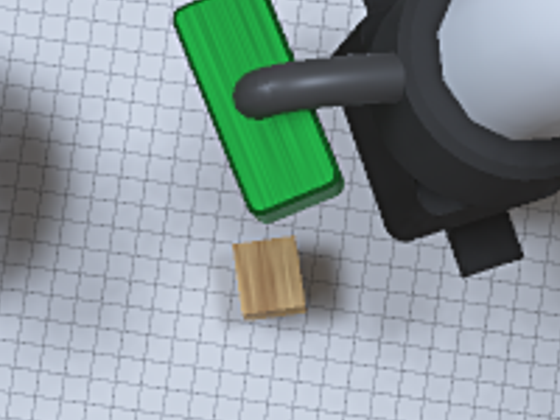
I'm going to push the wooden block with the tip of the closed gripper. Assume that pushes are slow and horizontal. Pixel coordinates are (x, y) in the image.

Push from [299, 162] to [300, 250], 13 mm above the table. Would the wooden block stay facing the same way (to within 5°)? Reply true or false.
false

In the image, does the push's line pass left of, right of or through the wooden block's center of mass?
Right of it

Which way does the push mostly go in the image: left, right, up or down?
down
